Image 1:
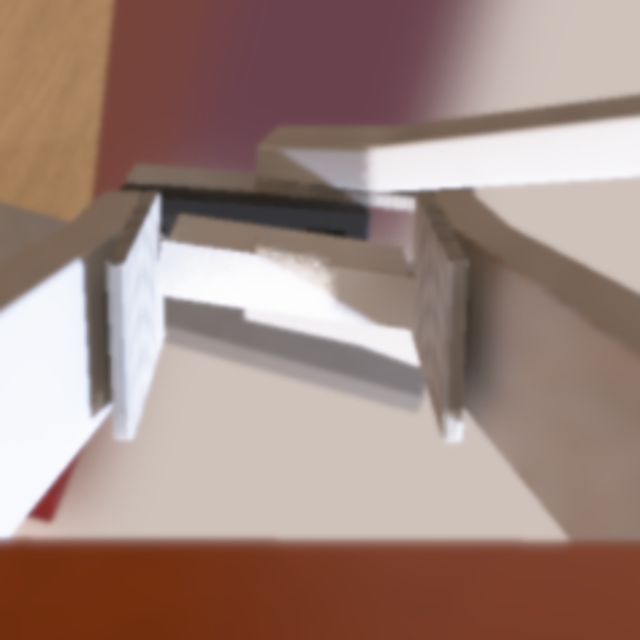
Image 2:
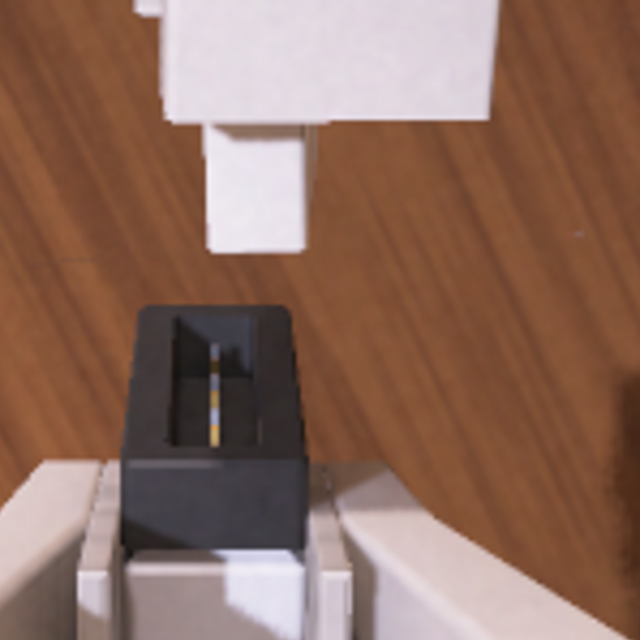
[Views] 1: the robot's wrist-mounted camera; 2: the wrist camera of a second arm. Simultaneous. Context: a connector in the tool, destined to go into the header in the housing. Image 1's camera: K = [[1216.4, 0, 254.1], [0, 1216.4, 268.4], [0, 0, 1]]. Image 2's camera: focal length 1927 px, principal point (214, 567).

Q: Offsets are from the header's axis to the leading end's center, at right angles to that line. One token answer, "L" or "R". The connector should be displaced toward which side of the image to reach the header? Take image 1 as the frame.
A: L
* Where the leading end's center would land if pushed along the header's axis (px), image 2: (266, 403)
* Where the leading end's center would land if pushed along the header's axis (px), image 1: (288, 223)

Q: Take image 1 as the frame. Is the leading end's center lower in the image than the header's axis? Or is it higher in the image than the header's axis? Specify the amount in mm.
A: 3.5 mm higher

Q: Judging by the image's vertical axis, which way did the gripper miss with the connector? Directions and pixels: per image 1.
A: Up

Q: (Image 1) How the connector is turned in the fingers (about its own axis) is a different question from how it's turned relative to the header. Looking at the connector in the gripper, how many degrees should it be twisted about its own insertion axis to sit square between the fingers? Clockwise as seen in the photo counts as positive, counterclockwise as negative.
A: -9°

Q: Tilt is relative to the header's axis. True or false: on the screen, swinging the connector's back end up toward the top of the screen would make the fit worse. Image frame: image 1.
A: False
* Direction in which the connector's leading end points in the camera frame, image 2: [0.03, 0.91, 0.41]

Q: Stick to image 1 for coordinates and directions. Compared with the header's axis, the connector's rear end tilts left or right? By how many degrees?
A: 0°
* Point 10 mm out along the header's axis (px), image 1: (238, 263)
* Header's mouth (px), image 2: (214, 374)
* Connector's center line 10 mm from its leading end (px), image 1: (288, 274)
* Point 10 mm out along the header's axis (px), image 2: (214, 254)
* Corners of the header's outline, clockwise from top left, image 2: (174, 315), (254, 315), (262, 446), (165, 446)
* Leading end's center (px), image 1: (288, 252)
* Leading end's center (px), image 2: (268, 196)

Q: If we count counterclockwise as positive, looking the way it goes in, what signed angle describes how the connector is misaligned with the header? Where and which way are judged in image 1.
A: -4°

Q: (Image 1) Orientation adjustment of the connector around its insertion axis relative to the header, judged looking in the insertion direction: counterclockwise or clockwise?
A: counterclockwise
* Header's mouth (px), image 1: (240, 245)
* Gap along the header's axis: 16.4 mm
